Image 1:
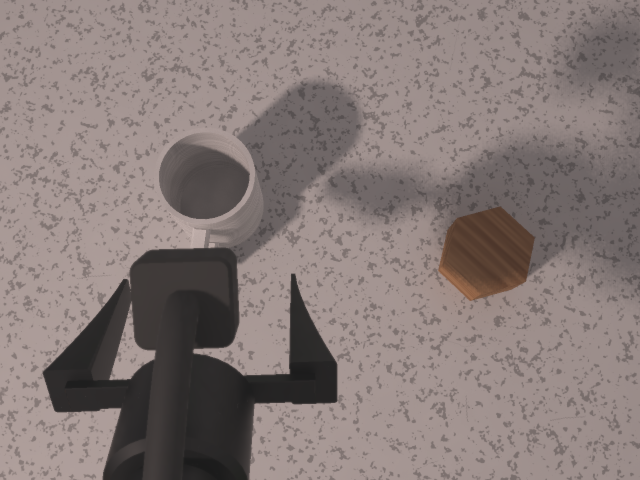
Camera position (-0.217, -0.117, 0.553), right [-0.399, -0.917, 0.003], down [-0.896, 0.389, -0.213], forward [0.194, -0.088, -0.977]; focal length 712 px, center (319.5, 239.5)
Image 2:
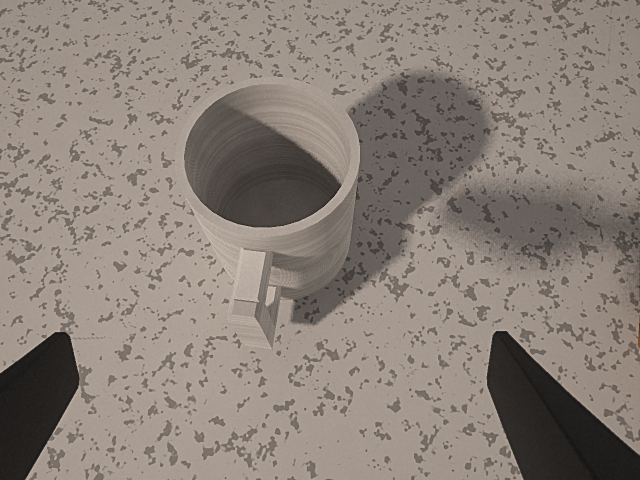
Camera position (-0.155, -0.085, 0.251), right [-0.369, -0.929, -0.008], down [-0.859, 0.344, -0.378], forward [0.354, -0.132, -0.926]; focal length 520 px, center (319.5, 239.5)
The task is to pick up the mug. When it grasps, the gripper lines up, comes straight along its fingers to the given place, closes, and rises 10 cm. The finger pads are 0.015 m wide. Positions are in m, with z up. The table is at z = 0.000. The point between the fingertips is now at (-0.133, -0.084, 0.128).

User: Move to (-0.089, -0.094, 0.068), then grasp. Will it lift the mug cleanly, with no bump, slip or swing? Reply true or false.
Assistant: true

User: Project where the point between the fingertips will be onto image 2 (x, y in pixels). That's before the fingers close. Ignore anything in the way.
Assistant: (280, 264)
